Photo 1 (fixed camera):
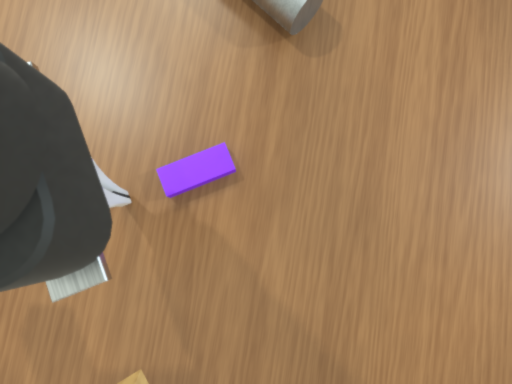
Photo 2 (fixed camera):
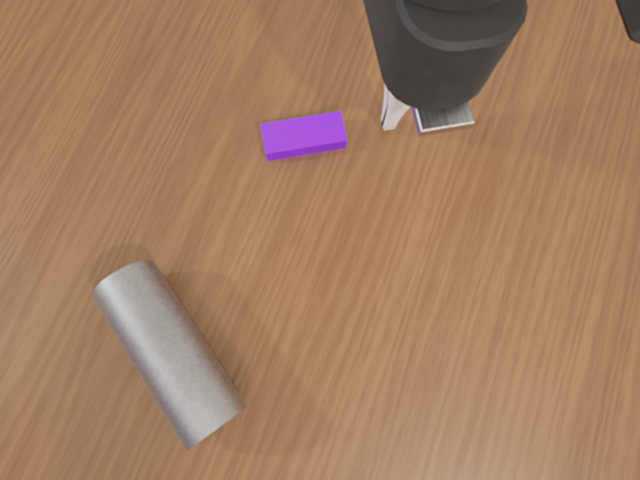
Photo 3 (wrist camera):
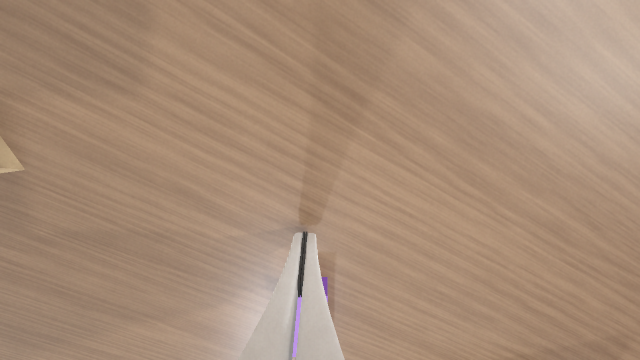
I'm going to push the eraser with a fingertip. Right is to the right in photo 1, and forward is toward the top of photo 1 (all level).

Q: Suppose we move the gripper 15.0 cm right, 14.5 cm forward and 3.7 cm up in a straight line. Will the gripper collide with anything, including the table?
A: Yes
